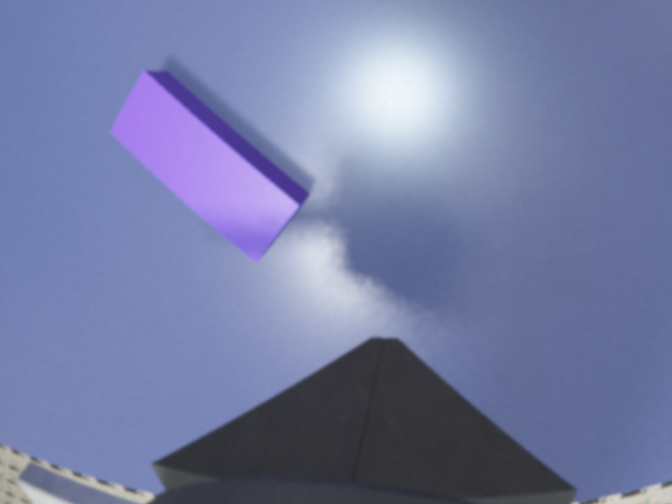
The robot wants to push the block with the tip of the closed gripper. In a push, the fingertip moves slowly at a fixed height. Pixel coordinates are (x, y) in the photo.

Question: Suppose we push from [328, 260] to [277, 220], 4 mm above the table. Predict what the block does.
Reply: It slides along with almost no turn.
